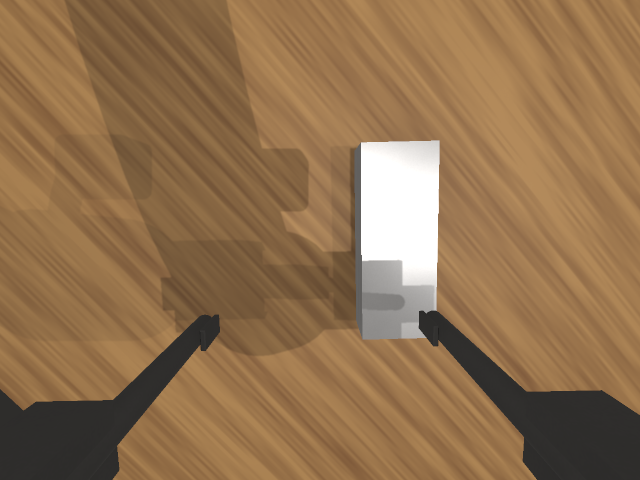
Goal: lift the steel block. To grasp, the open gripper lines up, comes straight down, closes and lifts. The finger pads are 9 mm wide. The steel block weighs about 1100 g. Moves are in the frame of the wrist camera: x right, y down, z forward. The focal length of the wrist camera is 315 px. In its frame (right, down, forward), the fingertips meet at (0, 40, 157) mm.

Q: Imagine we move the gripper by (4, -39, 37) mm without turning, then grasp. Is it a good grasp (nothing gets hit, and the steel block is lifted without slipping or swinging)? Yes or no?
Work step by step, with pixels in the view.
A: Open fingertips: (244, 244) and (405, 241)
Their height above the table: 13 mm
Way in: a finger hits the steel block at (415, 237).
Answer: No
